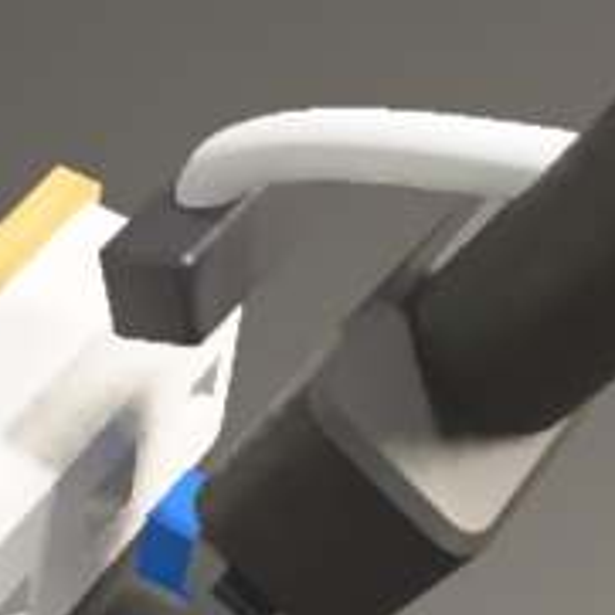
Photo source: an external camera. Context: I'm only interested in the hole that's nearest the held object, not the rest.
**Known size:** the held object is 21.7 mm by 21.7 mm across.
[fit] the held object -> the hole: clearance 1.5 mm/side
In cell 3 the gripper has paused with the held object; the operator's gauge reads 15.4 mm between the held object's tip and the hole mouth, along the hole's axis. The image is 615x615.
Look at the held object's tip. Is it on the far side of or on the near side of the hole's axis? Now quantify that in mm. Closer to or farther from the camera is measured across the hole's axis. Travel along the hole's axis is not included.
Hard to tell from this view: probably between 2.0 mm to the near side and 11.0 mm to the far side. A closer look or another angle would help.
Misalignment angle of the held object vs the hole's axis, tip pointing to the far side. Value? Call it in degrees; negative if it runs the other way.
0
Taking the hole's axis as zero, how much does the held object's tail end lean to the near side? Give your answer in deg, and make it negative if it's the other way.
0
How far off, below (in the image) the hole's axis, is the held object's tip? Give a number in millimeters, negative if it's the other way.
-0.7
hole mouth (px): (110, 498)
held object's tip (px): (160, 521)
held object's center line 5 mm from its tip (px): (176, 529)
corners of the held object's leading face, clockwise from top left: (186, 468), (176, 526), (135, 573), (144, 515)
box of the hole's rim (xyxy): [83, 438, 138, 558]
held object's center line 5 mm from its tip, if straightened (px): (176, 529)
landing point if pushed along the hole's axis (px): (112, 496)
